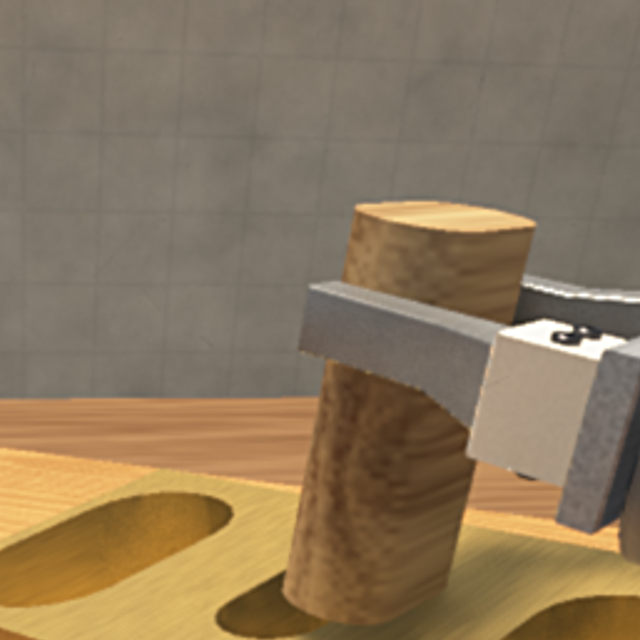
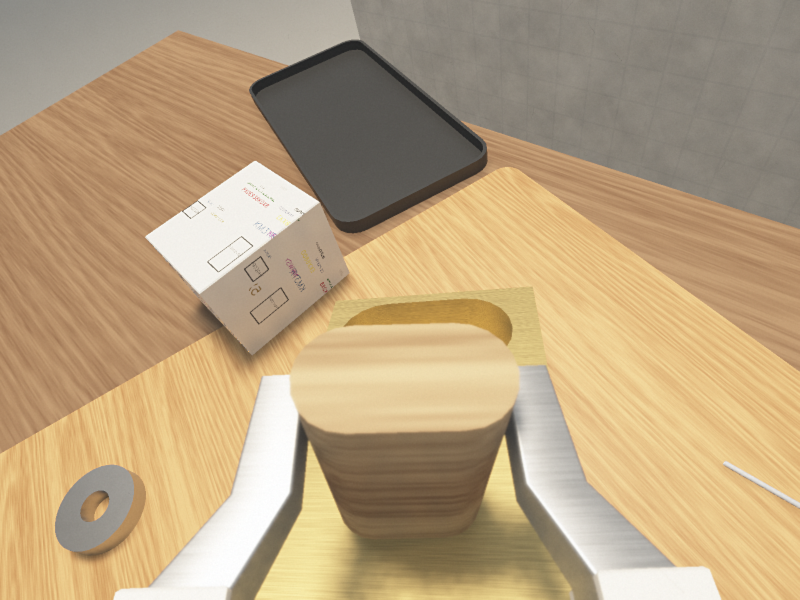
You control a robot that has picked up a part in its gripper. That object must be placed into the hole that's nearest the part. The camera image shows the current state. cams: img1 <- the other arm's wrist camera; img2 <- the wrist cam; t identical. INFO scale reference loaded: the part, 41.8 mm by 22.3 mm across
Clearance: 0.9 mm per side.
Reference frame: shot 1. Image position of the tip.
(366, 586)

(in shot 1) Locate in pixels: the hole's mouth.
(305, 595)

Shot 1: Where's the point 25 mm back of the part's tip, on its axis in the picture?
(393, 465)

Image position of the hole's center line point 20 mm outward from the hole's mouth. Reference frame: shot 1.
(298, 502)

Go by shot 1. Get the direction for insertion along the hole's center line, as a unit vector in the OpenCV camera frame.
[0.12, 0.90, 0.42]

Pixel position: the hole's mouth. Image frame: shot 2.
(410, 461)

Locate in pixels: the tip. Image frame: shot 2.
(408, 497)

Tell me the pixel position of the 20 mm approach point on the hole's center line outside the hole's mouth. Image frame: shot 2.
(400, 424)

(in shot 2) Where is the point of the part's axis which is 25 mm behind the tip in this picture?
(407, 466)

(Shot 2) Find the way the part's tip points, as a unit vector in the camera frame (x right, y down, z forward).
[0.03, 0.63, 0.77]

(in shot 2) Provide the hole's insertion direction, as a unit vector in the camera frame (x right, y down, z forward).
[0.17, 0.77, 0.62]

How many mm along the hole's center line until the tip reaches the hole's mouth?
4.5 mm

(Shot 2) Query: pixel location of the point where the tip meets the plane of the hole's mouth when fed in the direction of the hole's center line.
(411, 505)

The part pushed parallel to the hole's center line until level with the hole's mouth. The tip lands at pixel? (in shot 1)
(367, 607)

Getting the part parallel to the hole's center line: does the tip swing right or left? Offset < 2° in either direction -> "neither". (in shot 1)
right

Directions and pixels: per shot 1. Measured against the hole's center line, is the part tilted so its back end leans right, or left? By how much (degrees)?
14° right

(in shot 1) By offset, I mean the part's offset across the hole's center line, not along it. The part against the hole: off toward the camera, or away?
toward the camera

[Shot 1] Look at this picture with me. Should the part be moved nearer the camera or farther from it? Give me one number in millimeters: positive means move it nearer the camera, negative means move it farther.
-8.1 mm

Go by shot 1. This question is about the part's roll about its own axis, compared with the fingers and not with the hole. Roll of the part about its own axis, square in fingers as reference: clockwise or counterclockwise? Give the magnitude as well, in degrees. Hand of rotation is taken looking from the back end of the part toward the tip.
1° clockwise

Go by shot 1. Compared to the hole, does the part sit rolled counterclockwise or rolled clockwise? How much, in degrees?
5° counterclockwise

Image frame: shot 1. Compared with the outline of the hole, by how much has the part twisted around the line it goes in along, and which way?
Anticlockwise, 5°.

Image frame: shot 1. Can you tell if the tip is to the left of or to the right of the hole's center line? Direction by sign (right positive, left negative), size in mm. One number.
12.2

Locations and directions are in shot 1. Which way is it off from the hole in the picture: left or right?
Right
